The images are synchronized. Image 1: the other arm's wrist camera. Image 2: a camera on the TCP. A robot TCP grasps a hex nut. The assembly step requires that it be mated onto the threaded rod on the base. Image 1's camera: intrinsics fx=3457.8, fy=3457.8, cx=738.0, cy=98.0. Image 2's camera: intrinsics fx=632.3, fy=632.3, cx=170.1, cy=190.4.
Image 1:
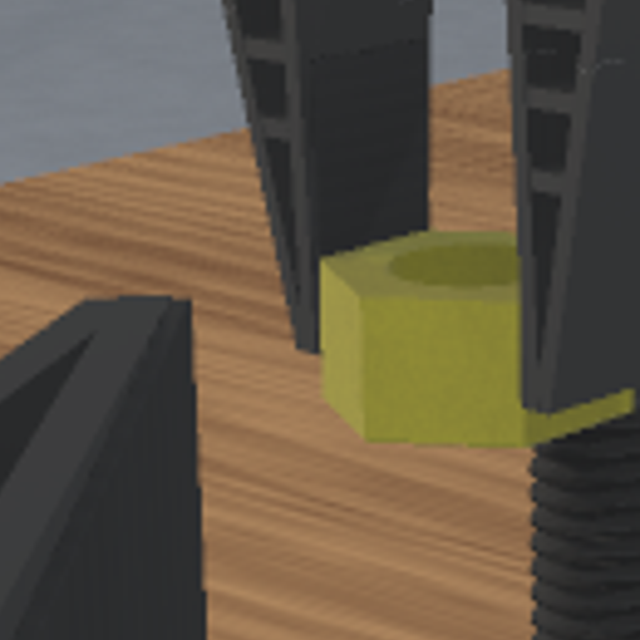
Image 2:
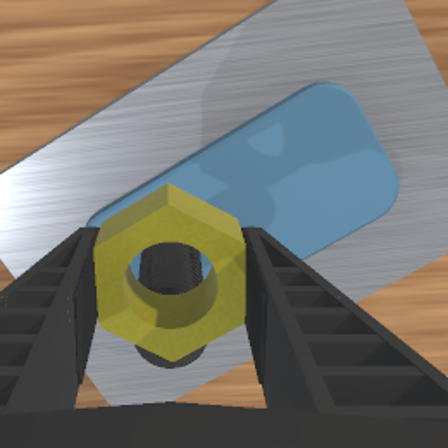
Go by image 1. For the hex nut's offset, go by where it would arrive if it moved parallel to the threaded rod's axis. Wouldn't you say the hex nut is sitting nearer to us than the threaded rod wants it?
Yes

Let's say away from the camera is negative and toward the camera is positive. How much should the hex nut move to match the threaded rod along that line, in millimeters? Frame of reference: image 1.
-12.9 mm

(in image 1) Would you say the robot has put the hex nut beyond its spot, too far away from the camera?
No

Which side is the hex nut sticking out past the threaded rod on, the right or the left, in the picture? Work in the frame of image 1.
left

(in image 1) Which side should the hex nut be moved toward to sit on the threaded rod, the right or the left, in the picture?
right
